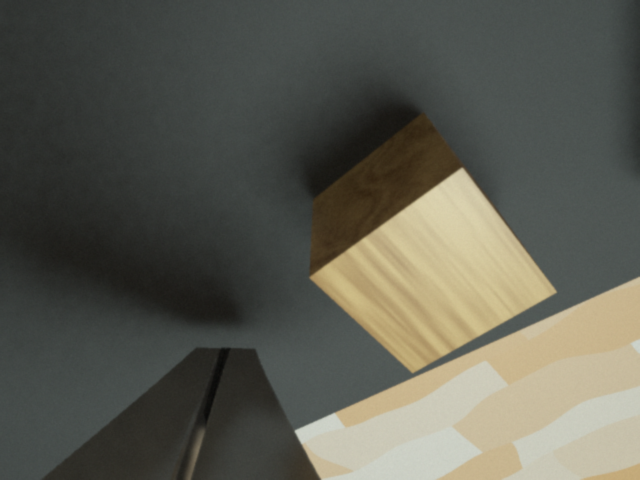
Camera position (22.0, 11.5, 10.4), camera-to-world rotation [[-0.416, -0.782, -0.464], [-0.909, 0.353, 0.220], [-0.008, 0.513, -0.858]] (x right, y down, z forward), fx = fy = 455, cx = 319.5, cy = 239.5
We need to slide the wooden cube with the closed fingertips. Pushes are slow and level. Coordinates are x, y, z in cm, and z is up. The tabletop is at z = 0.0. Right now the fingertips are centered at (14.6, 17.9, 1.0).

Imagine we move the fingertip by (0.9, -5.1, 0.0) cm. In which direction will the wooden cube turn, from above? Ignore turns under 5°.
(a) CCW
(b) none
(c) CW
a

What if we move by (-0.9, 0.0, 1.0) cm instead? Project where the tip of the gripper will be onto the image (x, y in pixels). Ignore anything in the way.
(236, 402)

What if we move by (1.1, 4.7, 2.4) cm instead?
(23, 452)
